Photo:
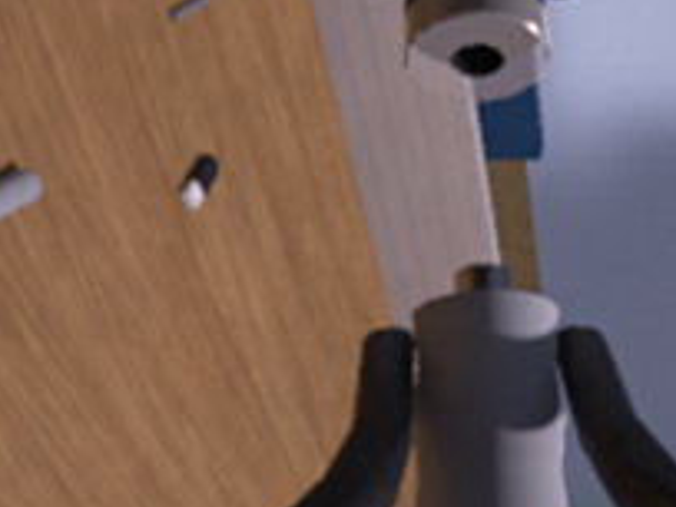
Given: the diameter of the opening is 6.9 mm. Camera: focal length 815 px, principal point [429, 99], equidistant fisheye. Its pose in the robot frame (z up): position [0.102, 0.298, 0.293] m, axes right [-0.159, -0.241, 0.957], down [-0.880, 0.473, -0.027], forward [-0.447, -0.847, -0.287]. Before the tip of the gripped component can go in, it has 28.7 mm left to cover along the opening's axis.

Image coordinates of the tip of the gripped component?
[483, 273]

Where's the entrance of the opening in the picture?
[477, 61]

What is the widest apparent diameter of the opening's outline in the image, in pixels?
53

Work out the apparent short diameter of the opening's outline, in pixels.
32

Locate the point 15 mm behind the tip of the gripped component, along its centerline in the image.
[487, 399]

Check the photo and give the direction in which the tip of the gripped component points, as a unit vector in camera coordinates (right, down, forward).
[0.00, -0.82, 0.57]

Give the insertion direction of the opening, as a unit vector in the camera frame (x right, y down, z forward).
[0.00, -0.82, 0.57]

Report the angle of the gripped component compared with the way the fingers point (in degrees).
42

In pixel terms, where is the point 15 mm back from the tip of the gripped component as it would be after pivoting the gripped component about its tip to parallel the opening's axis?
[487, 399]

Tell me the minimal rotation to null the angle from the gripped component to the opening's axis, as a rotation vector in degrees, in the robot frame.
[0, 0, 0]

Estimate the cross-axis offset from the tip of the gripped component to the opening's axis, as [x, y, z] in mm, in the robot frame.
[2.0, 1.0, 0.7]

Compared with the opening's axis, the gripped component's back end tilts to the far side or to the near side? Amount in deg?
0°

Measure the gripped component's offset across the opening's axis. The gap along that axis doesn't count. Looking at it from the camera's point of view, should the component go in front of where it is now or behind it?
front

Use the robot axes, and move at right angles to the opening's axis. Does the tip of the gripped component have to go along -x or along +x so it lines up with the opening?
+x

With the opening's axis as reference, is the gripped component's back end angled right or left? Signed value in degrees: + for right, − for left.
0

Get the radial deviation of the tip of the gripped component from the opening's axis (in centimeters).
0.24

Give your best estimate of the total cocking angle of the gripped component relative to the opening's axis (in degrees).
0
